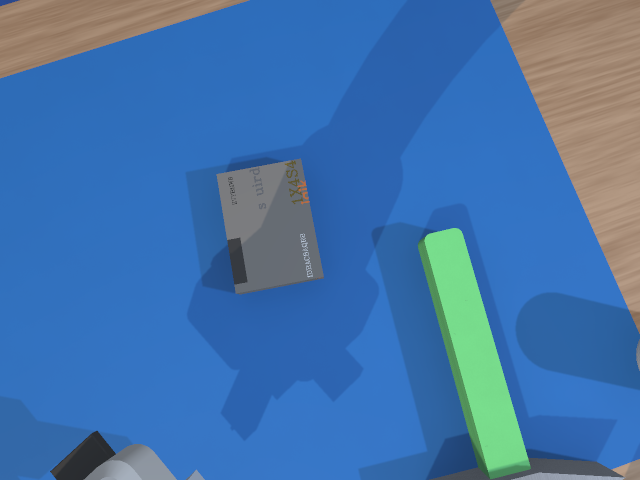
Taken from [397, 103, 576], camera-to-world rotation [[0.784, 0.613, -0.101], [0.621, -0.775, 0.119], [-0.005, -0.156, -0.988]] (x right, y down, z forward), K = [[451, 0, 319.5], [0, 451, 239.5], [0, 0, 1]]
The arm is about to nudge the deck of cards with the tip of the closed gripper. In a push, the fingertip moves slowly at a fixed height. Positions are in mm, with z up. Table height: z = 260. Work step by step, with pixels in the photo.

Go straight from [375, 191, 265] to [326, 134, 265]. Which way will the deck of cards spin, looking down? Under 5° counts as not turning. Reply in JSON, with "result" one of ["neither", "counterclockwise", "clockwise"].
Center of mass: [270, 226]
Path: [375, 193] to [272, 213]
Looking along the push, its line passes 10 mm right of the center of mass.
Pushing on the right turns it counterclockwise.
Answer: {"result": "counterclockwise"}
